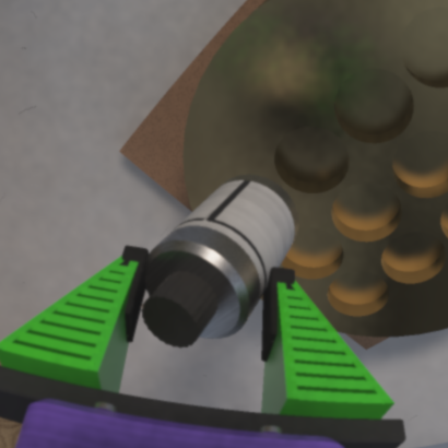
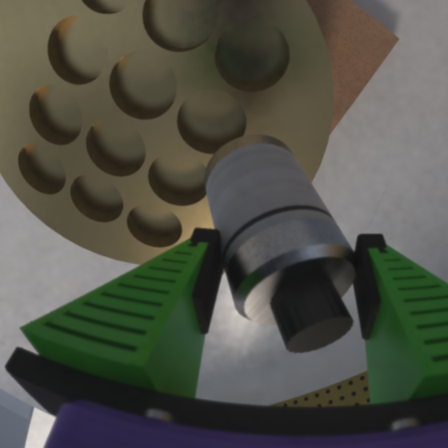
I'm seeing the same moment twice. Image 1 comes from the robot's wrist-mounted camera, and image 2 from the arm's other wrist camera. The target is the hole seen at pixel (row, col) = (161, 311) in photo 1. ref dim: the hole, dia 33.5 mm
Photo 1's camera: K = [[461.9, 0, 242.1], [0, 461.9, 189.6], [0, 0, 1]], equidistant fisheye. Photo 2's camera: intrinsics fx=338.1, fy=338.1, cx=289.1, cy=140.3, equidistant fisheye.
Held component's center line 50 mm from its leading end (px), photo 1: [193, 293]
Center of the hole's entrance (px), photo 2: [211, 123]
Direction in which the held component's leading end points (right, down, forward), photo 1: [0.37, -0.38, 0.85]
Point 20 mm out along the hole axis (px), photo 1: [308, 184]
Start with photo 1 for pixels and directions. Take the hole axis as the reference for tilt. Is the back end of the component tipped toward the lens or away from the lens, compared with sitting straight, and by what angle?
Toward the lens, 6°
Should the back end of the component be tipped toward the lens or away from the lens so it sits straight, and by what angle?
Away from the lens, 6°
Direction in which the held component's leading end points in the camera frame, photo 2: [-0.33, -0.51, 0.80]
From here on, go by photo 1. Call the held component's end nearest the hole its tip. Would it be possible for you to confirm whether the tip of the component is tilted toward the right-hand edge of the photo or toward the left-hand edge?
It is tilted toward the right-hand edge.
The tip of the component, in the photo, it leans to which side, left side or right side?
right
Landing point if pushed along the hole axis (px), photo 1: [274, 155]
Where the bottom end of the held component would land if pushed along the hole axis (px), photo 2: [246, 119]
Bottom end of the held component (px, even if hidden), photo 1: [256, 214]
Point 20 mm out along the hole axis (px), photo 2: [208, 141]
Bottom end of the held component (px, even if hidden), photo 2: [249, 172]
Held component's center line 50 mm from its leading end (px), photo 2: [299, 290]
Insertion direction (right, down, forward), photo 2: [-0.14, -0.44, 0.89]
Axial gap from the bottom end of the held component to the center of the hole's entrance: 47.4 mm
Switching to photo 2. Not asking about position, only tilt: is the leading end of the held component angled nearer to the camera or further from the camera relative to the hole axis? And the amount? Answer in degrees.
Nearer, 4°
